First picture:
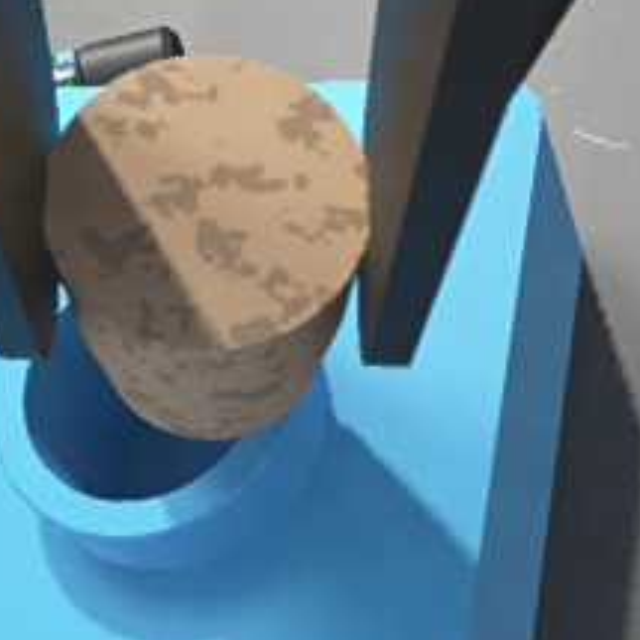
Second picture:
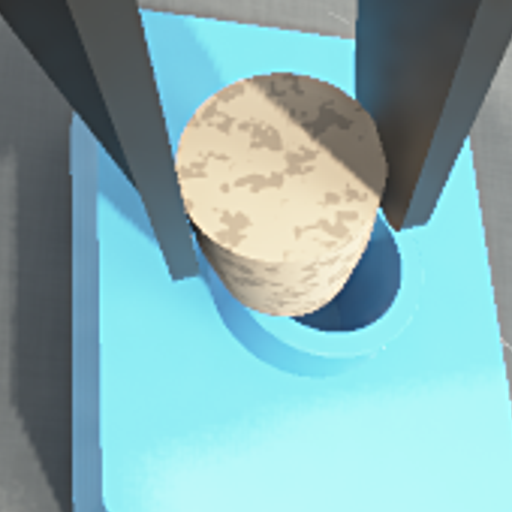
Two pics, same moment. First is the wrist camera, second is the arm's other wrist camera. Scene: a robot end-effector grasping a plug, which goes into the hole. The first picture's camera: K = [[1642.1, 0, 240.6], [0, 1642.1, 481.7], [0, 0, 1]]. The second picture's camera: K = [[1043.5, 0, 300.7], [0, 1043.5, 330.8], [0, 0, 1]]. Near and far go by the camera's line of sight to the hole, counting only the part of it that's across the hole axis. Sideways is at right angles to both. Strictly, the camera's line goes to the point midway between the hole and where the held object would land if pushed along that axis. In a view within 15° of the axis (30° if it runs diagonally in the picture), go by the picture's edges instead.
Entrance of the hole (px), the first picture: (140,380)
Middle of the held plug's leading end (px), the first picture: (211,337)
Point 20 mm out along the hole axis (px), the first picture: (54,292)
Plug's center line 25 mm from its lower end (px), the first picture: (207,210)
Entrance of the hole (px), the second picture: (327,256)
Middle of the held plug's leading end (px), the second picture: (283,251)
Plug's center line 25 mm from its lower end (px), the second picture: (281,172)
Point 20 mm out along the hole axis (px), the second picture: (377,196)
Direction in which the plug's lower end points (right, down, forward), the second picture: [0.00, 0.32, 0.95]
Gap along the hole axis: 5.6 mm
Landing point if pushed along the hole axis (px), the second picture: (272,267)
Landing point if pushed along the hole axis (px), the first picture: (230,361)
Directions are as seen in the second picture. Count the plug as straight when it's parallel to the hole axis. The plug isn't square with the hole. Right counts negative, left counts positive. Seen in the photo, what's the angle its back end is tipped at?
13°
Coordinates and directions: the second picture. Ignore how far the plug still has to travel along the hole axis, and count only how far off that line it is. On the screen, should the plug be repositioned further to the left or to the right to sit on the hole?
It should be repositioned further to the right.
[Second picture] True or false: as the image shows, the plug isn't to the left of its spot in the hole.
False
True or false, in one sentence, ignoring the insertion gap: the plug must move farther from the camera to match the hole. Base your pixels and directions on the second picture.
True, it must move farther from the camera.
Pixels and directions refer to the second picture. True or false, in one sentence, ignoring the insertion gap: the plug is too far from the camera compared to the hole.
False, it is not too far from the camera.
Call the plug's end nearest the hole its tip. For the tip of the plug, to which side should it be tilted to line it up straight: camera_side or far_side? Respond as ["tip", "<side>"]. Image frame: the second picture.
["tip", "camera_side"]
